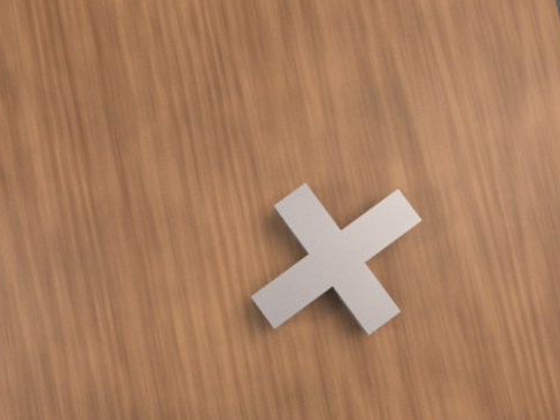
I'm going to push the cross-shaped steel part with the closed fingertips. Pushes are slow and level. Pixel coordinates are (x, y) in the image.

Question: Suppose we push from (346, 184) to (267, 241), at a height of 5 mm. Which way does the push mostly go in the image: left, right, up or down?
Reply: left

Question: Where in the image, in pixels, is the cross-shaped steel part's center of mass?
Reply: (335, 259)

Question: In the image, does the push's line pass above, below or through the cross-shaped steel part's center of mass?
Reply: Above it

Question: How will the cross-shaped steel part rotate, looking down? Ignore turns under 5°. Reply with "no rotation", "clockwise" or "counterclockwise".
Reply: counterclockwise
